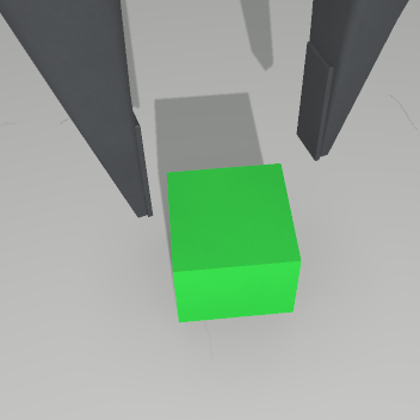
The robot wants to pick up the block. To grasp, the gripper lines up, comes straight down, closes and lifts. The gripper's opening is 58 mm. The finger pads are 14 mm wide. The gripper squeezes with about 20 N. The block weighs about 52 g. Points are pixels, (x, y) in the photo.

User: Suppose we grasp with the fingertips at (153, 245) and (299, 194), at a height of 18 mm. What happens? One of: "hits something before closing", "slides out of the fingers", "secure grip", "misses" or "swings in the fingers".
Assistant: secure grip
